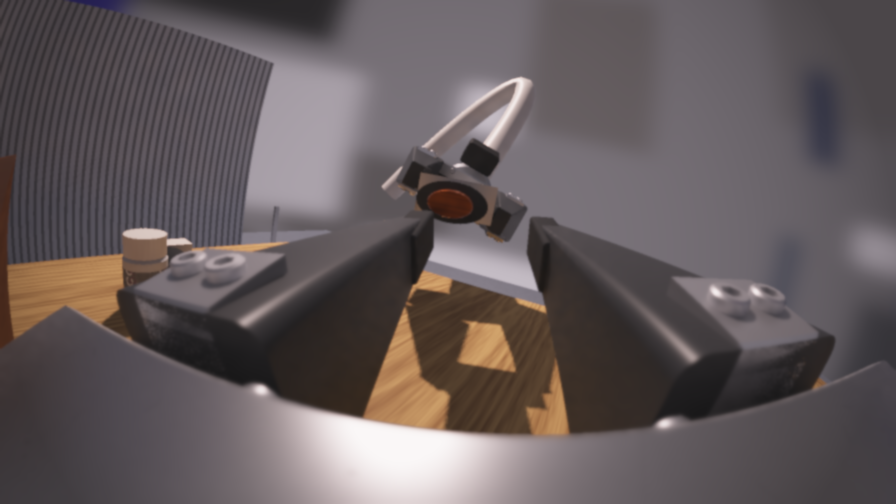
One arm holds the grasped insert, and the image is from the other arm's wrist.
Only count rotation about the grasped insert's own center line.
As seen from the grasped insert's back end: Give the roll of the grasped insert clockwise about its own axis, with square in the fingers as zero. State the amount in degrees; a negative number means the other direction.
+18
